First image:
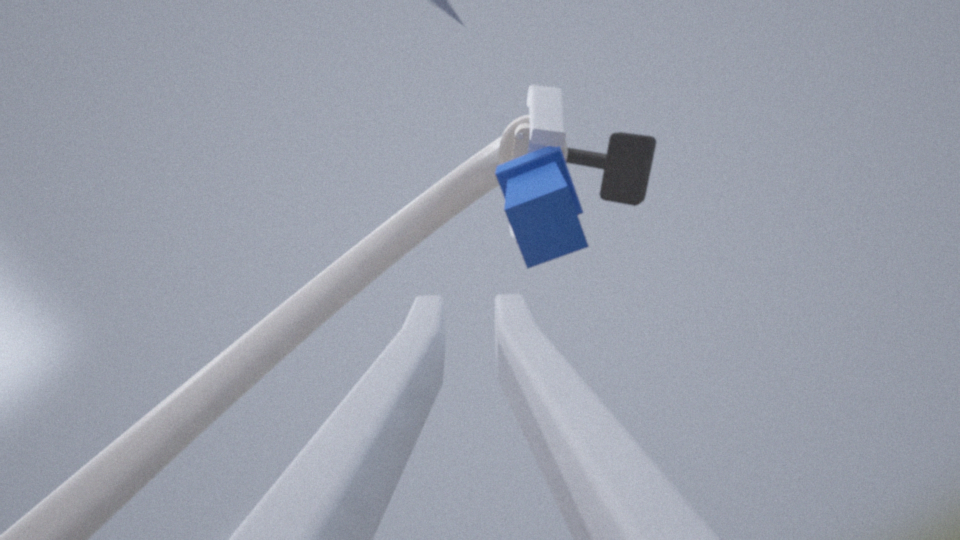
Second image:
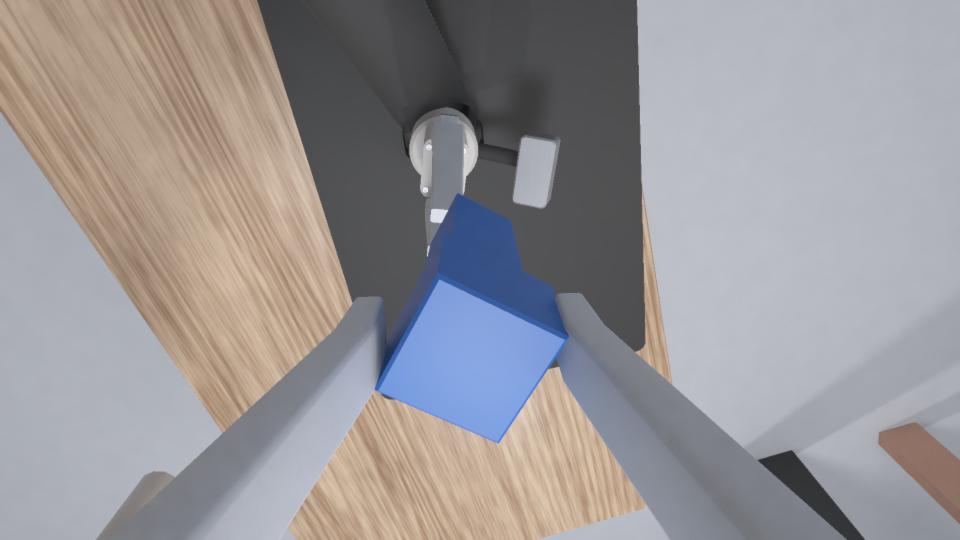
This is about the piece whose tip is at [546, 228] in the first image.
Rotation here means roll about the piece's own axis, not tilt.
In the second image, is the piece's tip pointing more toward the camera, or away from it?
Away

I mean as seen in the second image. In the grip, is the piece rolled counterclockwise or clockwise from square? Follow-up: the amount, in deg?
Clockwise, 28.8 degrees

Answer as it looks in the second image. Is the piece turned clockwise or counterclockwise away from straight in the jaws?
Clockwise

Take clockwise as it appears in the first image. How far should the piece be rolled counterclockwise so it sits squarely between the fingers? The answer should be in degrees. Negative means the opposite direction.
-28.8

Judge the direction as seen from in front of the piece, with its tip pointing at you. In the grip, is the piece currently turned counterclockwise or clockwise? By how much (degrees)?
Counterclockwise, 28.8 degrees
